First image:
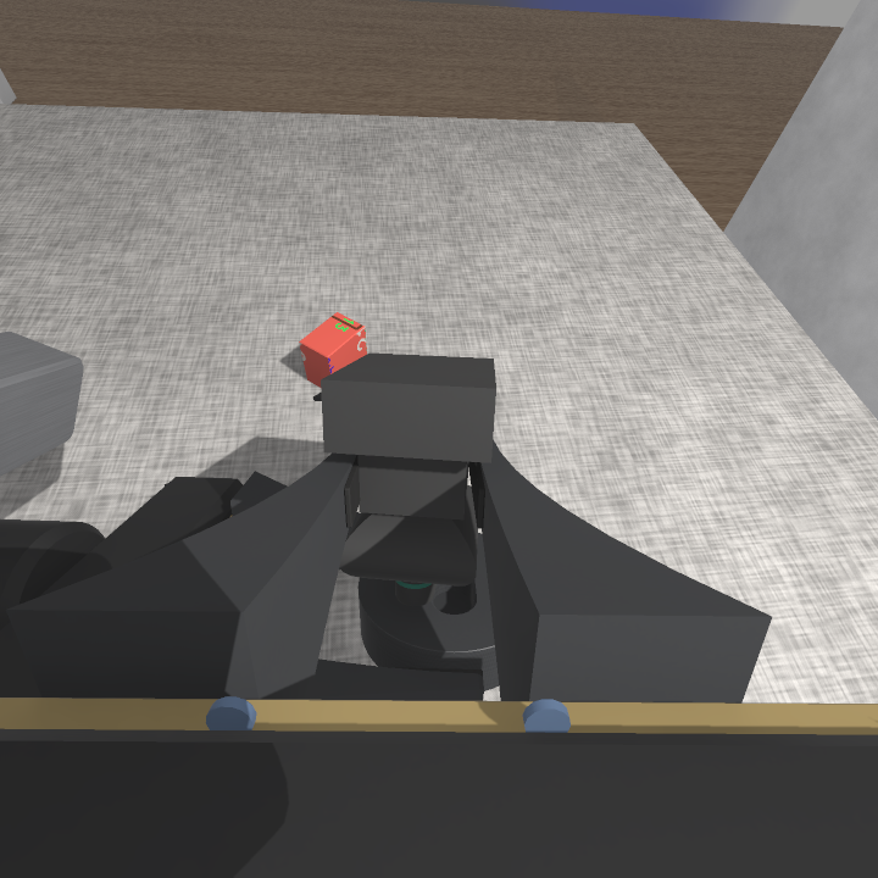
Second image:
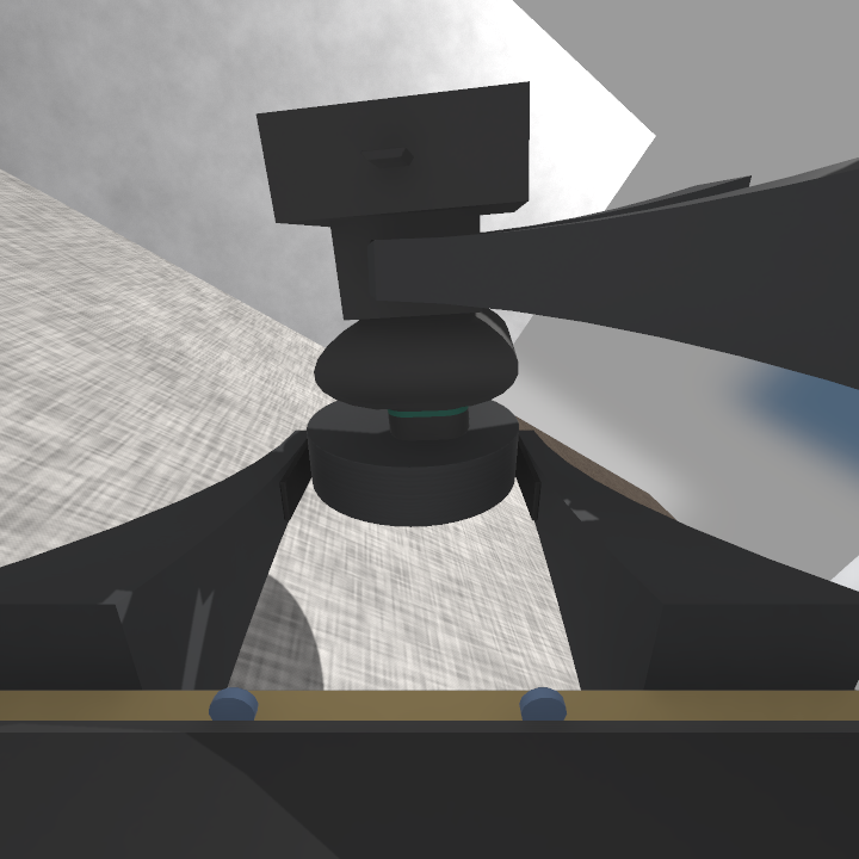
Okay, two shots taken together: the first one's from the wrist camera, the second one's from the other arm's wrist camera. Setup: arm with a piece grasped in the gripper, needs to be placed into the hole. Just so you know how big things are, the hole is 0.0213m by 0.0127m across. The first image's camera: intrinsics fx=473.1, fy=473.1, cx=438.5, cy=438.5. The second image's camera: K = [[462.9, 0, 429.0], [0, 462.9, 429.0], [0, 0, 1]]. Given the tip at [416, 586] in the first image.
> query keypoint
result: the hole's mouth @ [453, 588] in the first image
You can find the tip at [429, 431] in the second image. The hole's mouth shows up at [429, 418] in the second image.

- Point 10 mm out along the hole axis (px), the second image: [429, 385]
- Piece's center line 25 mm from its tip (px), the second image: [422, 336]
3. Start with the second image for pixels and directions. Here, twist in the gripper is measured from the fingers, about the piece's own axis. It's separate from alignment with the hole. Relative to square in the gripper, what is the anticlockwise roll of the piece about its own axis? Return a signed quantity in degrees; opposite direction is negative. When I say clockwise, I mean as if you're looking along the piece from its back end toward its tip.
-5.8
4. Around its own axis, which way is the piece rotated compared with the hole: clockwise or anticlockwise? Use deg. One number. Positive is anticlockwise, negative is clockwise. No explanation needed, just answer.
-5.8
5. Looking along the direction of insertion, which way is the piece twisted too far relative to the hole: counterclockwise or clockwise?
clockwise
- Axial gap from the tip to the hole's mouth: 1 mm
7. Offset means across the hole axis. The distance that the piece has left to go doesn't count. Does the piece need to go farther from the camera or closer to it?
Farther from the camera, by 11 mm.
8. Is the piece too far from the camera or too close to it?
Too close to the camera, by 11 mm.
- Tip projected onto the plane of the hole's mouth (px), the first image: [416, 588]
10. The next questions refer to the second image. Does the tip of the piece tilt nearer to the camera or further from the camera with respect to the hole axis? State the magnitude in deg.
Nearer, 1.0°
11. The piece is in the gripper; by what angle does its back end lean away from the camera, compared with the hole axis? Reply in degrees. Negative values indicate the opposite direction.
1.0
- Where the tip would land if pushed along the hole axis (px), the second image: [429, 434]
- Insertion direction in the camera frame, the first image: [-0.01, 0.93, 0.38]
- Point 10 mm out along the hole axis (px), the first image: [453, 562]
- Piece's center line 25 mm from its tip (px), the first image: [418, 514]
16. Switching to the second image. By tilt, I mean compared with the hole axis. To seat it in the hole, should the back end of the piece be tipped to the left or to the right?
right
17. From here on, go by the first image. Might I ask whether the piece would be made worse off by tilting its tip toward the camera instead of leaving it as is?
Yes
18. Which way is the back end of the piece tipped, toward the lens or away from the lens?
Away from the lens
